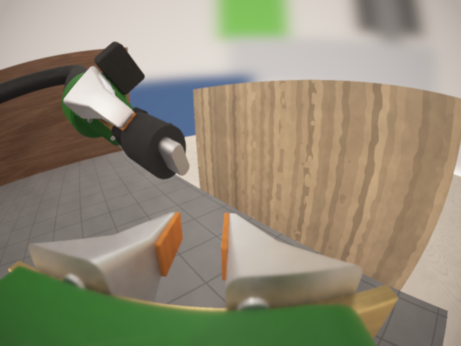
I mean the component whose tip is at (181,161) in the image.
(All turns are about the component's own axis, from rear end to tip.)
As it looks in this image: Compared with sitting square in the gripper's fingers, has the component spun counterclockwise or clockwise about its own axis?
Clockwise
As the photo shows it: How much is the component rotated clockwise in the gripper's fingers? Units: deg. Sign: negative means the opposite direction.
14
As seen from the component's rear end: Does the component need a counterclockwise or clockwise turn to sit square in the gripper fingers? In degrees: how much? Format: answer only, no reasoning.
14° clockwise
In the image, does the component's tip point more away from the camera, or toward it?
Toward
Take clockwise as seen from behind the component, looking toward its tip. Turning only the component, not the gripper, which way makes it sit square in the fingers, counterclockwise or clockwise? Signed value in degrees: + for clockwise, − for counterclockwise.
14
